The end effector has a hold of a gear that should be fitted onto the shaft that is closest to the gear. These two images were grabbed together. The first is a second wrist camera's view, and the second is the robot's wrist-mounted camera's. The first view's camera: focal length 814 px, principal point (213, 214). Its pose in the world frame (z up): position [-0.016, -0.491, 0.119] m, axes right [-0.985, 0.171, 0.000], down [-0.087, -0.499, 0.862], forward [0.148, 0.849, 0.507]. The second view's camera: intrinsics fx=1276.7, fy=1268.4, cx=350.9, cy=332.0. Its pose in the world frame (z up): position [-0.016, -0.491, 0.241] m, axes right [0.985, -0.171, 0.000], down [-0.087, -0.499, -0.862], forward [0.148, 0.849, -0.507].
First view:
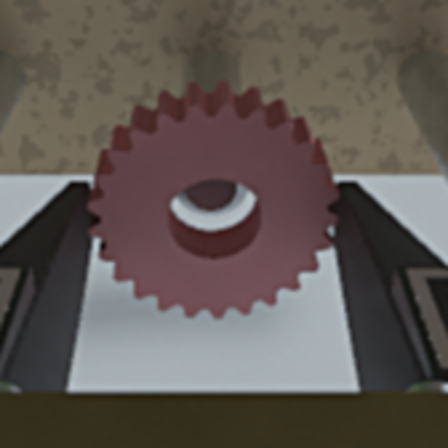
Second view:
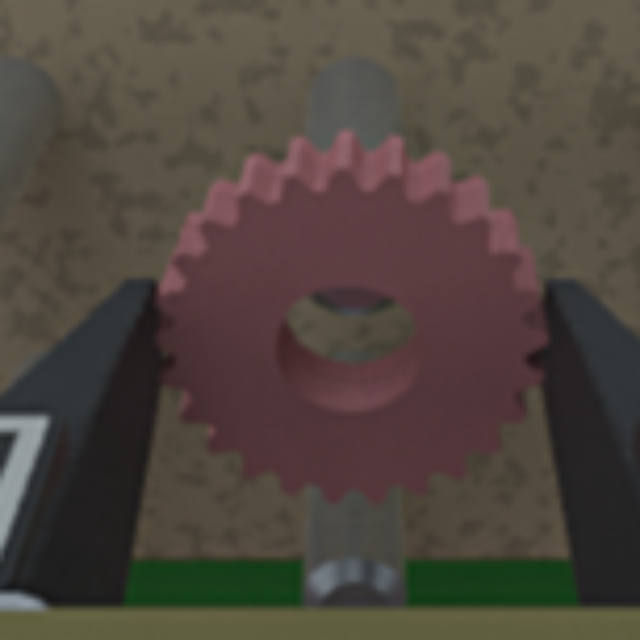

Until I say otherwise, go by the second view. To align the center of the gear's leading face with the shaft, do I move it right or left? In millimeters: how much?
0 mm
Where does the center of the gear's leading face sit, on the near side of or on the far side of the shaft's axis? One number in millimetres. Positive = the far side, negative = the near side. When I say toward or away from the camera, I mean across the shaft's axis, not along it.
2
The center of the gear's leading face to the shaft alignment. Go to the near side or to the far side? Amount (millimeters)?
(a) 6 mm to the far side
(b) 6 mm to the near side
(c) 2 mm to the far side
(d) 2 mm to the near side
d
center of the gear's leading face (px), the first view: (212, 191)
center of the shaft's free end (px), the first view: (210, 188)
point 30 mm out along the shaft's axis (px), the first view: (210, 300)
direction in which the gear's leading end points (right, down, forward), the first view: [-0.04, -0.51, 0.86]
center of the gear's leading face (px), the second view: (352, 304)
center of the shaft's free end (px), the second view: (355, 272)
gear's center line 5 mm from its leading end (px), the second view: (350, 330)
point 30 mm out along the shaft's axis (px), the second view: (356, 444)
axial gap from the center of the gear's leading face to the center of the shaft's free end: 4 mm
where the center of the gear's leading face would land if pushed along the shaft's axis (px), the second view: (352, 286)
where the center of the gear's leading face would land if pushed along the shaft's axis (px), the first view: (212, 179)
